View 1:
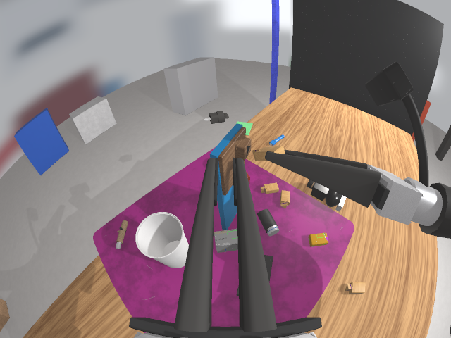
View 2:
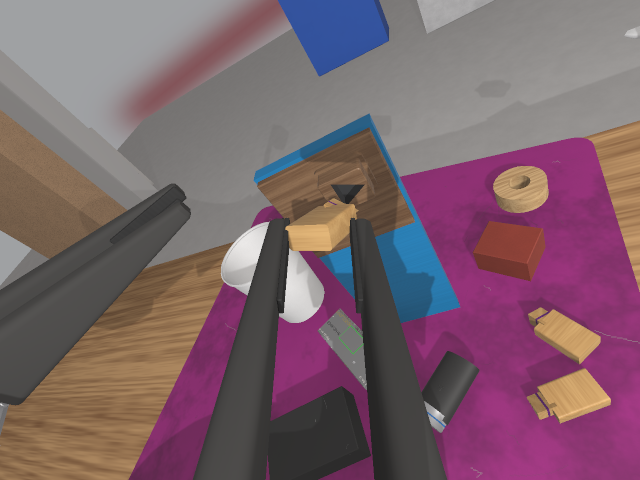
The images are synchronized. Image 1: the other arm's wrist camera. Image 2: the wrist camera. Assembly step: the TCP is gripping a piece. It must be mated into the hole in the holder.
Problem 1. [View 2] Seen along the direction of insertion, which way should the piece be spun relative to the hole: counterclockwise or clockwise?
It should be spun counterclockwise.
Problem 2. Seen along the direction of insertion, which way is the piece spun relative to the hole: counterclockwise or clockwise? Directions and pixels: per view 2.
It's spun clockwise.
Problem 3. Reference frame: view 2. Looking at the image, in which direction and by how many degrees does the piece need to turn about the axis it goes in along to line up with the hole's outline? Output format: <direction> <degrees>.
counterclockwise 12
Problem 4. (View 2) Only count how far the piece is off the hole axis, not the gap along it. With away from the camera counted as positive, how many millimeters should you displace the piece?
-2.3 mm
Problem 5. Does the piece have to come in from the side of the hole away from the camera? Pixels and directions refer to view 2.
Yes
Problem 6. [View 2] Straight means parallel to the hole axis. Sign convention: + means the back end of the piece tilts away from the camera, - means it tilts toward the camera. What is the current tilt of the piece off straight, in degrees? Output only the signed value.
-25
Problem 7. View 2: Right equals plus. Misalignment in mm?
-2.2 mm
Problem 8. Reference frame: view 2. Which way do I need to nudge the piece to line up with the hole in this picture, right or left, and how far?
Right, 2.2 mm
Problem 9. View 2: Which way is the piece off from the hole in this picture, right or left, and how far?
Left, 2.2 mm
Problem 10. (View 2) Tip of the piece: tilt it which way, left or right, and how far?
23° to the left
